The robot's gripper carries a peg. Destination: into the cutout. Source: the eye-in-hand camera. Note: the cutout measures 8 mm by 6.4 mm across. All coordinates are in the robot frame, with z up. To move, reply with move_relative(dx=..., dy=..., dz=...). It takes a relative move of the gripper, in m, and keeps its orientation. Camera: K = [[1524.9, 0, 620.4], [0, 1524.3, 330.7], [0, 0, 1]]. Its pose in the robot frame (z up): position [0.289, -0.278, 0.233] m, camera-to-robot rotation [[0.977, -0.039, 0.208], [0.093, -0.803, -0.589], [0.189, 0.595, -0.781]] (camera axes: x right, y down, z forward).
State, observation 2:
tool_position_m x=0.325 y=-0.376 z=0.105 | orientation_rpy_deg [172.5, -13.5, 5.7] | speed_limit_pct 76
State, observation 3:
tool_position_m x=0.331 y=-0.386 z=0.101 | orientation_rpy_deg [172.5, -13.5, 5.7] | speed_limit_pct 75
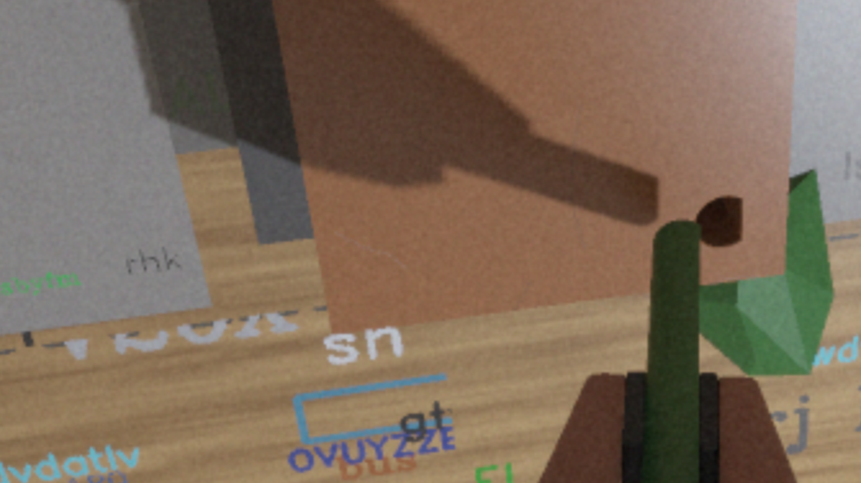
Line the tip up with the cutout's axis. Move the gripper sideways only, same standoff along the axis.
move_relative(dx=0.007, dy=-0.001, dz=0.000)

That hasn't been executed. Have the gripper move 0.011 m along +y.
move_relative(dx=0.000, dy=0.011, dz=0.000)
